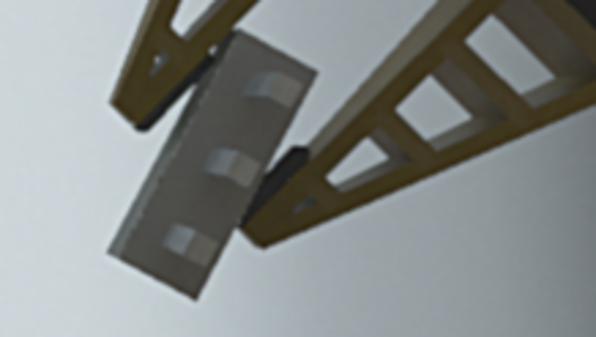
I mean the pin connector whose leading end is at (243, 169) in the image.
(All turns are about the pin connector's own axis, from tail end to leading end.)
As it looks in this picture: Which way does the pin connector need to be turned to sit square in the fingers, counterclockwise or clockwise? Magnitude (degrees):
16° clockwise
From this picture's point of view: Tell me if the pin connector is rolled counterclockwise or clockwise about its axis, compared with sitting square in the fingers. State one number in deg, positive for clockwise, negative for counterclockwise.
-16
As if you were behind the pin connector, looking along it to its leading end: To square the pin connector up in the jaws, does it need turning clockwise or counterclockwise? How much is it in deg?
16° counterclockwise
